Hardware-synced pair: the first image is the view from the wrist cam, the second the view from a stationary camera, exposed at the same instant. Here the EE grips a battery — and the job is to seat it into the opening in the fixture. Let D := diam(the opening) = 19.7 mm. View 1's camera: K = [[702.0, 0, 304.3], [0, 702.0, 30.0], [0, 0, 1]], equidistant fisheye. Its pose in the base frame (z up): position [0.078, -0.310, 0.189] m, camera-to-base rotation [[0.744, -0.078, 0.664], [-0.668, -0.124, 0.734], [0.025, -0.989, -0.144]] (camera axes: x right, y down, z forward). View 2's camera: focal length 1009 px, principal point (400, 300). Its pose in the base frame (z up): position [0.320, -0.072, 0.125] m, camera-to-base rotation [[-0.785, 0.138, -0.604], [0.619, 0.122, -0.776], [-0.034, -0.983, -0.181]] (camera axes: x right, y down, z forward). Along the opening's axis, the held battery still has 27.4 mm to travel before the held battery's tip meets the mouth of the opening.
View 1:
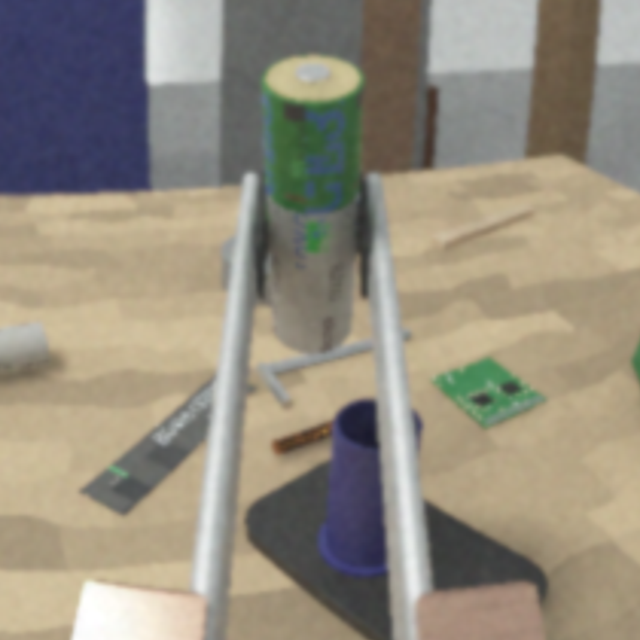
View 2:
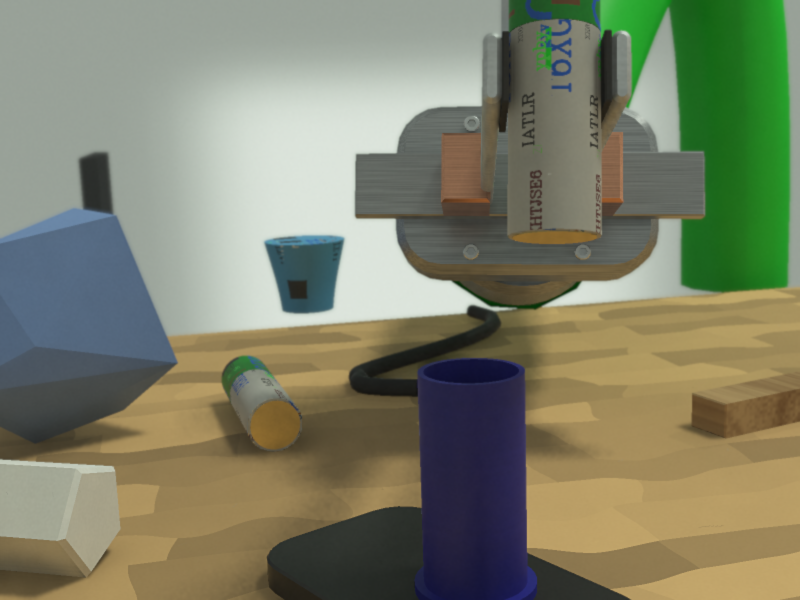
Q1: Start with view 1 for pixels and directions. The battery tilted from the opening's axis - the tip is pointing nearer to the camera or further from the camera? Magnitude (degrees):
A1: 16 deg further

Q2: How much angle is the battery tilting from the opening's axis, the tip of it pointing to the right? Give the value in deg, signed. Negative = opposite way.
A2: 0

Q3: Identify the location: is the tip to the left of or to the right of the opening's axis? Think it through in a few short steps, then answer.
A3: Tip at (312, 325), opening at (378, 423)
Gap along the axis ≈ 27.4 mm
Pushed straight in, it lands at (308, 415)
Its miss has a component of 69.7 px to the left
Scale that way ≈ 4.08 px/mm
Offset = 69.7 / 4.08 = 17.1 mm
=> Left

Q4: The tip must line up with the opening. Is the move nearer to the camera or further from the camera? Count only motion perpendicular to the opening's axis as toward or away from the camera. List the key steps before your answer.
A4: View 1: tip at (312, 325), opening at (378, 423)
View 2: tip at (554, 238), opening at (471, 370)
Let g be the gap along the axis, d the offset away from view 1's camera, and s the offset to the right in view 1
s ≈ -17.1 mm
In view 1 it looks 21.5 mm out along the axis: 0.77 g + 0.64 d + 0.04 s = 21.5
In view 2 it looks 25.7 mm out along the axis: 0.97 g - 0.25 d + 0.02 s = 25.7
Solving: g = 27.3 mm, d = 1.8 mm
=> Nearer
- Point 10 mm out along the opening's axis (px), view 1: (381, 392)
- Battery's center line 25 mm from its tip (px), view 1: (312, 246)
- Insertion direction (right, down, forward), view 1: [-0.03, 0.99, 0.14]
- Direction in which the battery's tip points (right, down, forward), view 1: [0.00, 0.91, 0.41]
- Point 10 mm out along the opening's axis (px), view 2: (470, 323)
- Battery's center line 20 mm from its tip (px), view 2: (554, 138)
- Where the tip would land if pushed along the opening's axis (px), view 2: (555, 373)
